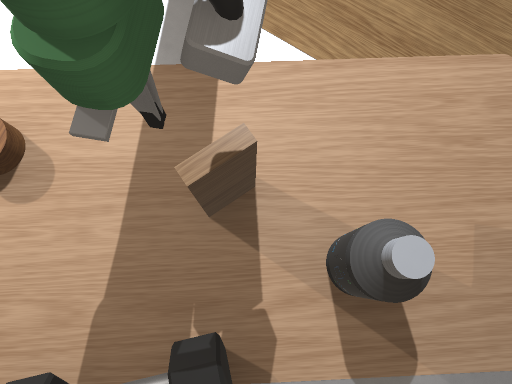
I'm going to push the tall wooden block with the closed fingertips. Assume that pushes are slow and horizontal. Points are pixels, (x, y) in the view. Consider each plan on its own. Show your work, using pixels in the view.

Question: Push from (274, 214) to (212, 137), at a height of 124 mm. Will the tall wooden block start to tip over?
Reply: Center of mass: (223, 178)
The push is 124 mm up, and the edge of the base is 9 mm past the center of mass.
Tipping takes table friction over about 0.1, and most tables have more.
Answer: Yes.

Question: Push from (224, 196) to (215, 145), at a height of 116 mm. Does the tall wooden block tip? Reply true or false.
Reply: Center of mass: (223, 178)
The push is 116 mm up, and the edge of the base is 10 mm past the center of mass.
Tipping takes table friction over about 0.1, and most tables have more.
Answer: true
